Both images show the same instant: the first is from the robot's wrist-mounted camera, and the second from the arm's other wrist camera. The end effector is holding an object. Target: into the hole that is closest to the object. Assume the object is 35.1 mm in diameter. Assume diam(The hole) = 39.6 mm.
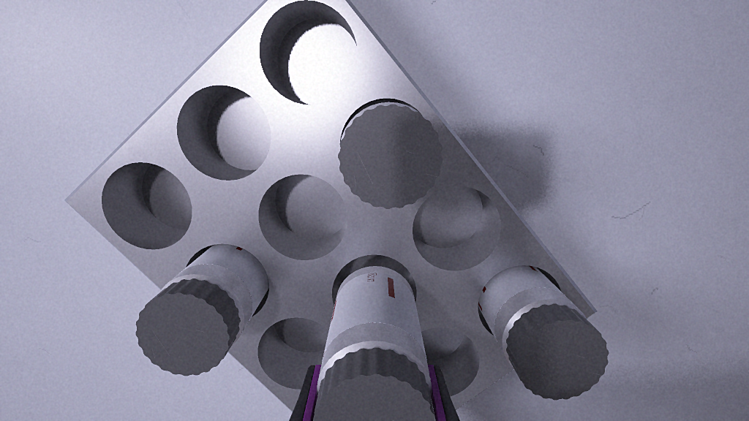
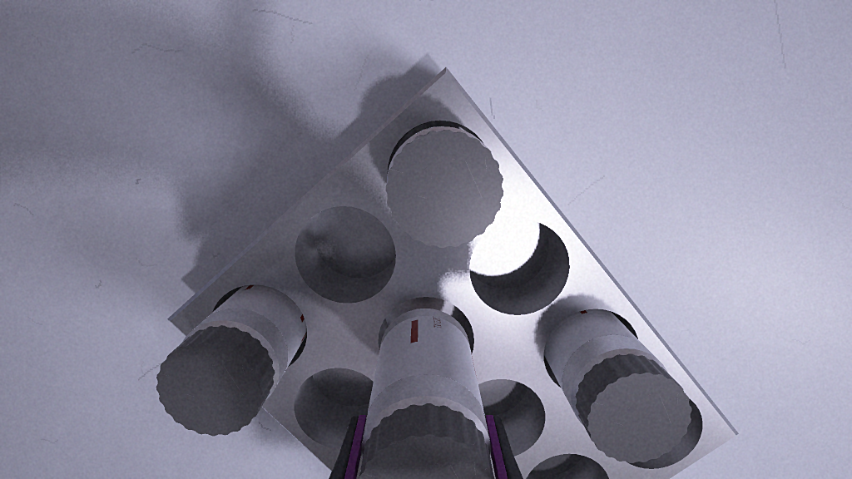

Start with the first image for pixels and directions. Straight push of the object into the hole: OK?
Yes. It's lined up and straight, so guide it straight in.
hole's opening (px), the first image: [374, 294]
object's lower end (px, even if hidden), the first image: [375, 300]
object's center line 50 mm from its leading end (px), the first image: [374, 370]
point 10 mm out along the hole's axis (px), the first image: [374, 304]
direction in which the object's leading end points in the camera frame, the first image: [0.01, -0.24, 0.97]
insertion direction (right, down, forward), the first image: [0.00, -0.24, 0.97]
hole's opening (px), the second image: [426, 341]
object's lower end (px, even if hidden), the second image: [425, 347]
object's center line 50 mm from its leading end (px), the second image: [425, 428]
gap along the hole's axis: 5.3 mm
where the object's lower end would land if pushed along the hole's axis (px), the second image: [425, 341]
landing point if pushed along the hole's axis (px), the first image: [375, 295]
